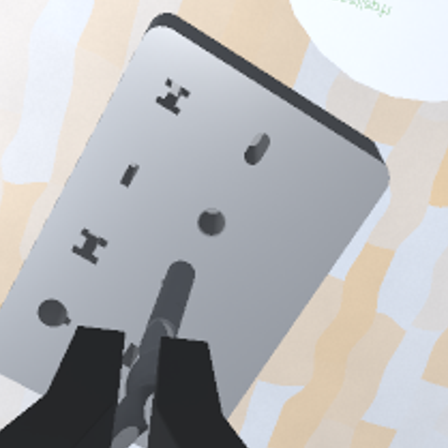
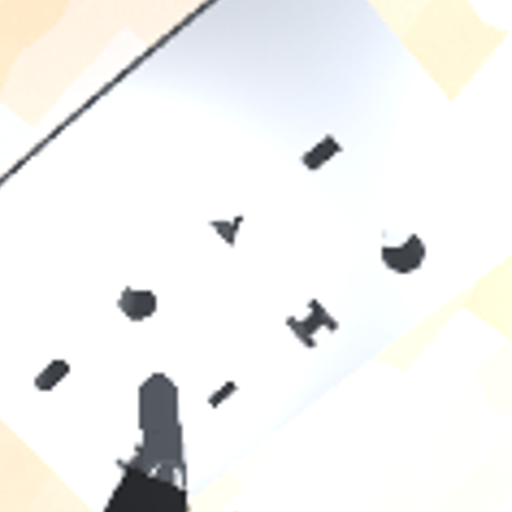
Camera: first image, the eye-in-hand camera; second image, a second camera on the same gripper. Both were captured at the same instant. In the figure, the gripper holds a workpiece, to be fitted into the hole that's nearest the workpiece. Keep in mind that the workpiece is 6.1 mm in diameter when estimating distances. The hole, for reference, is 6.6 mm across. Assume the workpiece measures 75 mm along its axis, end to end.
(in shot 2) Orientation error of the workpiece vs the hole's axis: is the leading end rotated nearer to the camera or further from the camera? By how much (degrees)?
nearer, 1°
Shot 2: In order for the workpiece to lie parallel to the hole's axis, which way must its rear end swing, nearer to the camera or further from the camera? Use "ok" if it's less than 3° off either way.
ok
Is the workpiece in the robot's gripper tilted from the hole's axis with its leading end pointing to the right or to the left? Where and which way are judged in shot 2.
left
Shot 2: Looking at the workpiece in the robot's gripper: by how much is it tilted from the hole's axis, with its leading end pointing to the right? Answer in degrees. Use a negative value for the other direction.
-4
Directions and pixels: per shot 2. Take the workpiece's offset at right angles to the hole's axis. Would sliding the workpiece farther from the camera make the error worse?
Yes
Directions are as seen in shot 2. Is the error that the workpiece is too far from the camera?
Yes
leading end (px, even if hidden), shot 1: (181, 273)
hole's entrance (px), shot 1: (211, 223)
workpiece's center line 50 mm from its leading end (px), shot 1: (148, 370)
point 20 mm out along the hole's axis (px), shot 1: (210, 249)
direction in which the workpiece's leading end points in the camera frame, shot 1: [0.11, -0.50, 0.86]
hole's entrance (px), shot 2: (137, 302)
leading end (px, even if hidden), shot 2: (157, 390)
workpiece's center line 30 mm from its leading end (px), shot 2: (164, 469)
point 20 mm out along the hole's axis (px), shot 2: (131, 336)
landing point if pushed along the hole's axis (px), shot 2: (166, 317)
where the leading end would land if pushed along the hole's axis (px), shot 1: (188, 218)
